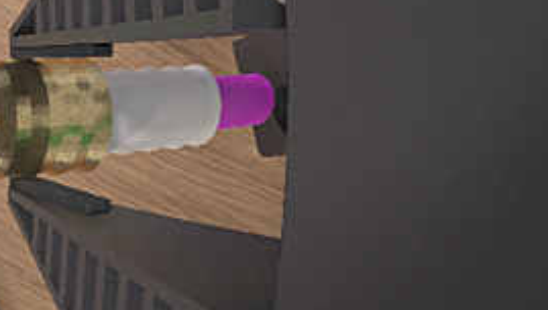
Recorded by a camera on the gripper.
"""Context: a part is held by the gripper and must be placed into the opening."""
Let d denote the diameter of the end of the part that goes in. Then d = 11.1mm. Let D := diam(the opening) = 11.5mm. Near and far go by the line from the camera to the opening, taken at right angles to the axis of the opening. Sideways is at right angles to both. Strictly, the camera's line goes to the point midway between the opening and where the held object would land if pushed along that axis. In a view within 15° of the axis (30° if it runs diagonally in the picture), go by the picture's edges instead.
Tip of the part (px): (259, 98)
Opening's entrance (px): (289, 110)
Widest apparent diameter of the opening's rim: 52 px
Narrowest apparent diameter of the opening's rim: 33 px
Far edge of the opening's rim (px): (274, 117)
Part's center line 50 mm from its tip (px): (70, 115)
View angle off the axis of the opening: 50 deg
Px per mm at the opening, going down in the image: 4.5
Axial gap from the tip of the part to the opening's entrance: 4.3 mm
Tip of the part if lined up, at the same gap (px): (275, 117)
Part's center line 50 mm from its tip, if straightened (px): (67, 174)
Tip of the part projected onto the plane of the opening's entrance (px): (273, 92)
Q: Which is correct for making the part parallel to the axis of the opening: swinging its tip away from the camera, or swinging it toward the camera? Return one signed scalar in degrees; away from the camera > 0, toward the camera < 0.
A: -8
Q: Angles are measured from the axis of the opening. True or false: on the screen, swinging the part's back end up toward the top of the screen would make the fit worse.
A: True
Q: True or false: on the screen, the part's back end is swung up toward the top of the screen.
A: True
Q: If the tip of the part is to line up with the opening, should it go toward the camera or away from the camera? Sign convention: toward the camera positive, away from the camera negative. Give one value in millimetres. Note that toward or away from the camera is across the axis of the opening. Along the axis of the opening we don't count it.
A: 3.3
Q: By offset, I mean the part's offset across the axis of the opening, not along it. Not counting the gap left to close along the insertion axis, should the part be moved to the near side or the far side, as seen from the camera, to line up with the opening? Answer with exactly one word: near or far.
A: near
